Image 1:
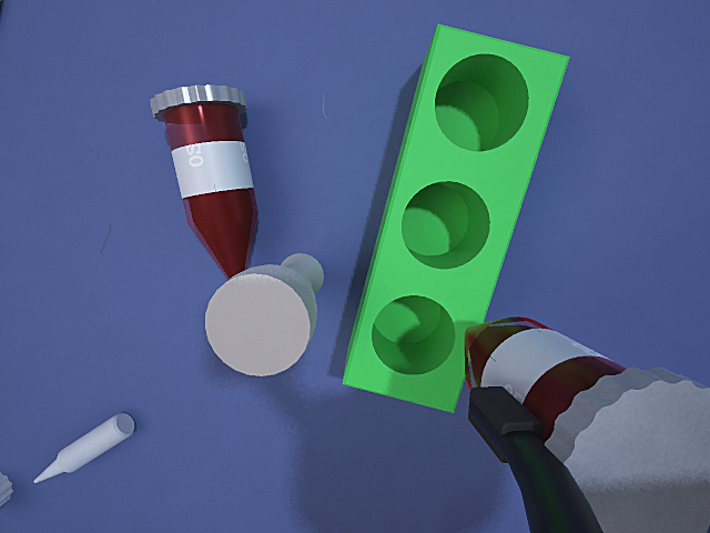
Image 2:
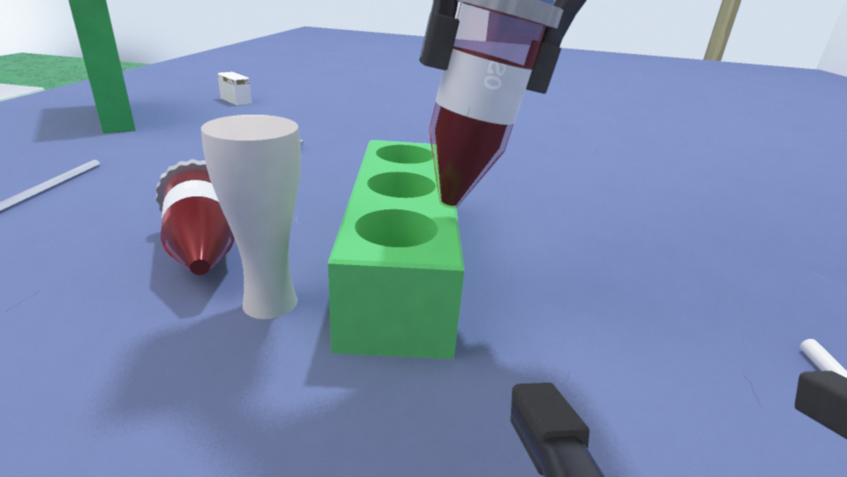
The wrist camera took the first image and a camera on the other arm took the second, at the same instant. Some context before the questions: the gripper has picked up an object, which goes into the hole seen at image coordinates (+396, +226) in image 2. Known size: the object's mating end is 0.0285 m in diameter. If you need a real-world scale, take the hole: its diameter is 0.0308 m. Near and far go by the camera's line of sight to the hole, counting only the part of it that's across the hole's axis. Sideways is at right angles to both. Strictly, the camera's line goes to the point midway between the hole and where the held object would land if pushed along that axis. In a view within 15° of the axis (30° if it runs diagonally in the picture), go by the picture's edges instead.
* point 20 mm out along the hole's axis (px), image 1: (419, 357)
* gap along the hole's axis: 6.6 mm
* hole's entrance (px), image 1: (413, 335)
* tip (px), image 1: (473, 334)
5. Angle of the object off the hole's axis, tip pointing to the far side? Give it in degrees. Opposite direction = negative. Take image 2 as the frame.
-3
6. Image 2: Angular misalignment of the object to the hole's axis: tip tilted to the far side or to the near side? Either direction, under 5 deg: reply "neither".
neither
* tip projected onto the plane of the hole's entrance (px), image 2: (446, 220)
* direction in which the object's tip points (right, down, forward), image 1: [-0.13, -0.17, 0.98]
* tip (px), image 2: (448, 204)
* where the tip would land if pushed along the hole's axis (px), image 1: (469, 328)
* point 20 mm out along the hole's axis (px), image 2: (398, 176)
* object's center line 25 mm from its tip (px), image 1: (510, 363)
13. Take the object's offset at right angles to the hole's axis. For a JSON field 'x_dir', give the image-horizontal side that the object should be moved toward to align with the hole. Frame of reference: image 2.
left
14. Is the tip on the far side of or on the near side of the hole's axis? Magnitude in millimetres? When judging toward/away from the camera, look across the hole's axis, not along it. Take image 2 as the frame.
8.6 mm to the far side
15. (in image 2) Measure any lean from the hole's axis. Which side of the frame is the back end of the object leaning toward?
Right
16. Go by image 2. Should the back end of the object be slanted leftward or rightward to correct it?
It should be slanted leftward.
